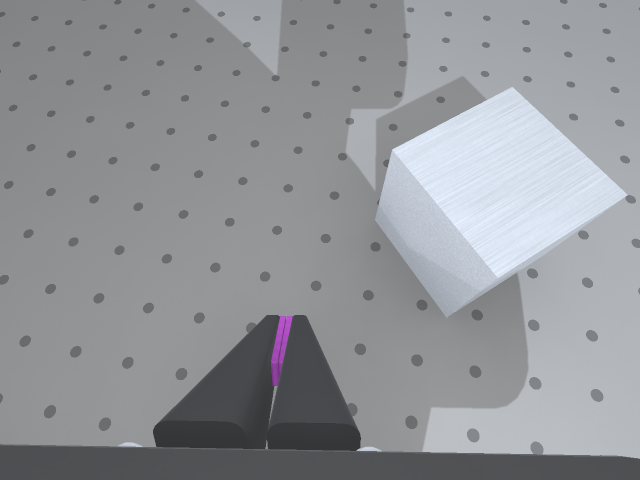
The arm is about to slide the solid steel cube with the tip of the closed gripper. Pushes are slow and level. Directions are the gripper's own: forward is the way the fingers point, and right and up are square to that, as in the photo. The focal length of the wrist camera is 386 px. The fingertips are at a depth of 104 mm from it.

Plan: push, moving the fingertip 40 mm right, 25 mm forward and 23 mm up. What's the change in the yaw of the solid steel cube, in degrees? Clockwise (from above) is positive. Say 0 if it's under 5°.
9

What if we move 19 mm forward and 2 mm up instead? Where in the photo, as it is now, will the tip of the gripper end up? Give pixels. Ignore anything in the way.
(293, 284)

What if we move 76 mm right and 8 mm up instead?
(584, 304)

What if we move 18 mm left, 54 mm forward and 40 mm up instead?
(247, 139)

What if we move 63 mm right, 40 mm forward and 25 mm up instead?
(484, 194)

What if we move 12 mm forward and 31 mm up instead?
(286, 203)
